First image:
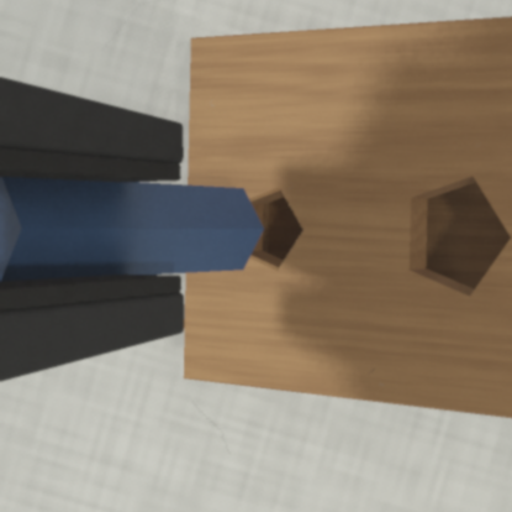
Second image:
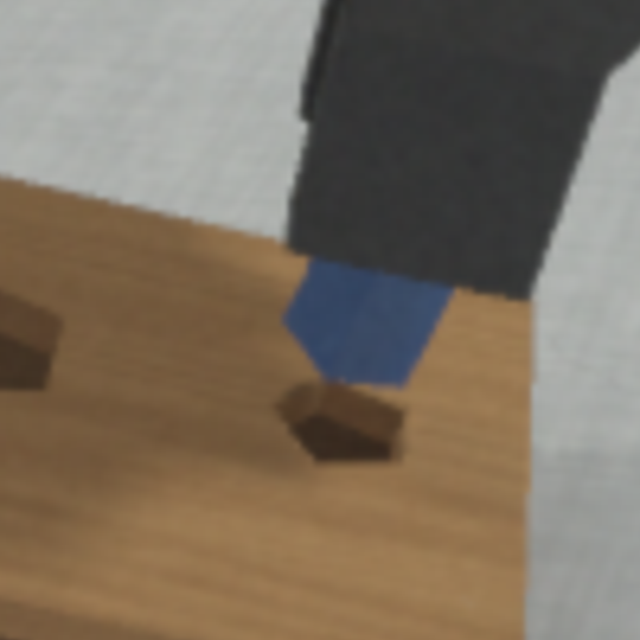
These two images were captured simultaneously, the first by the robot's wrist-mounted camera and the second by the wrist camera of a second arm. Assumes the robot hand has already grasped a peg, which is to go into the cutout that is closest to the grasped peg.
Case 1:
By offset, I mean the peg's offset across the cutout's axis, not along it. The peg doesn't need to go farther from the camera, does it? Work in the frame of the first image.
Yes, it does.
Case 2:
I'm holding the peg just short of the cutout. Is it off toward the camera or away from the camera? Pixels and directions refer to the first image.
It's off toward the camera.
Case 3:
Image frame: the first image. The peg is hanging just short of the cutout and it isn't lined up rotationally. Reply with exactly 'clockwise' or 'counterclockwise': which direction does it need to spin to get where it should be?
clockwise
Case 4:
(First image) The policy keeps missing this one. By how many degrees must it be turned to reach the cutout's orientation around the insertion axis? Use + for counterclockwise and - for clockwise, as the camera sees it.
-2°
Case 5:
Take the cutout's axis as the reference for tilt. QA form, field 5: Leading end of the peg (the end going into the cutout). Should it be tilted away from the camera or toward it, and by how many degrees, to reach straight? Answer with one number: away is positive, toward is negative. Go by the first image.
8°
